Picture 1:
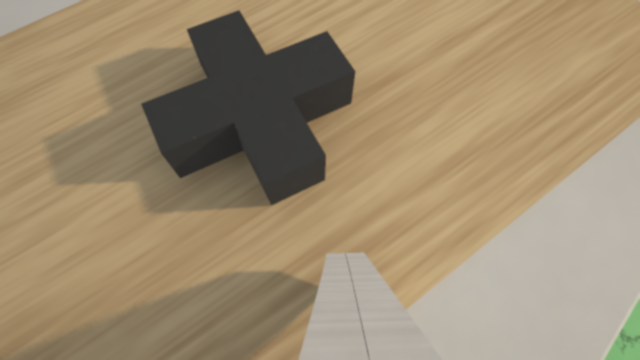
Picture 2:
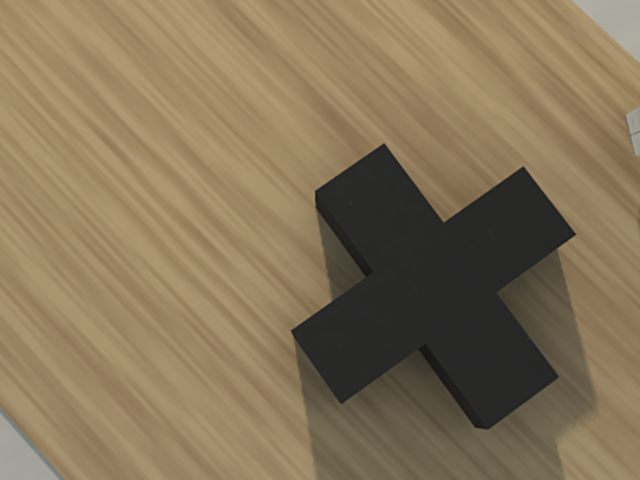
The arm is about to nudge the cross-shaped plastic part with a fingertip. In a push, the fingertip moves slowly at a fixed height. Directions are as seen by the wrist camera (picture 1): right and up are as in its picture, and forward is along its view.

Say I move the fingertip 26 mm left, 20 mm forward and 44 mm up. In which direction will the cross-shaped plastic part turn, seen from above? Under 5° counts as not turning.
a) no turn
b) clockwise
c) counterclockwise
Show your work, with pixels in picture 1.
The push goes from (344, 268) to (274, 143).
In picture 1, it goes mostly up.
The center of mass is at (254, 103).
The push's line passes through the center of mass.
Pushing up, through the center of mass, slides it with almost no turn.
Answer: a
